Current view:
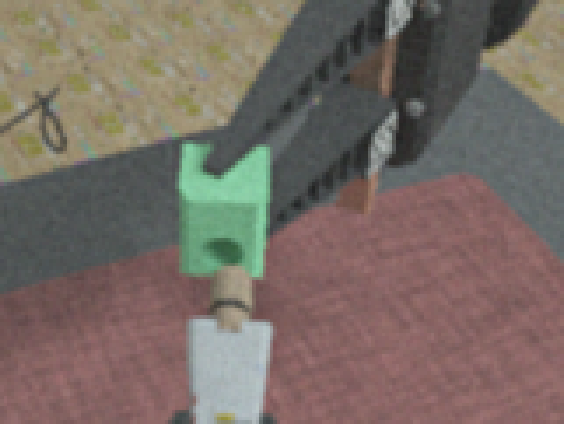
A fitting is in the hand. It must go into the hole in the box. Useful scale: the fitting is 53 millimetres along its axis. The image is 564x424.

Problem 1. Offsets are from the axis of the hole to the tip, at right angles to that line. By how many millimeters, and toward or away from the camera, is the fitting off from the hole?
2 mm away from the camera.
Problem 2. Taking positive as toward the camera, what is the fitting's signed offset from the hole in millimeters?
-2 mm
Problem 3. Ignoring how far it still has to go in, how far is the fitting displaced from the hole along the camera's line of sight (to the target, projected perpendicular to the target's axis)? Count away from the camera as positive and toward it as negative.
+2 mm
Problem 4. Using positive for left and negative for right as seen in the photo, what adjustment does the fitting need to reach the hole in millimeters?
+2 mm
